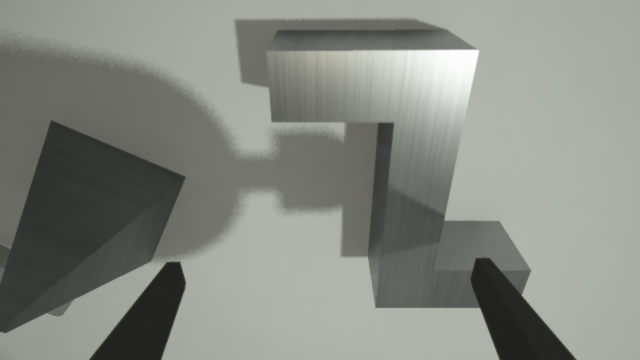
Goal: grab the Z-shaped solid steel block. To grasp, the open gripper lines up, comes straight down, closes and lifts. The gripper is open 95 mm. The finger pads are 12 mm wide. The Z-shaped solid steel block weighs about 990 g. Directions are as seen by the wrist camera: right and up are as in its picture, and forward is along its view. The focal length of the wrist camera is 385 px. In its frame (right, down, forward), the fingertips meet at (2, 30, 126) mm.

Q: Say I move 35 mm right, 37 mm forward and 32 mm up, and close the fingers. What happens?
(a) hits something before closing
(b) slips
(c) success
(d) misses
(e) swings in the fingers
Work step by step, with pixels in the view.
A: Open fingertips: (297, 175) and (522, 171)
Their height above the table: 3 mm
Way in: clear.
The fingers overlap it by 29 mm from their tips.
Width at the pads: 21 mm
Once gripped, the pads press on it head-on.
Weight: about 990 g
Center of mass: (407, 181), 4 mm horizontally from the middle of where it's gripped
The pads can hold that.
Answer: c
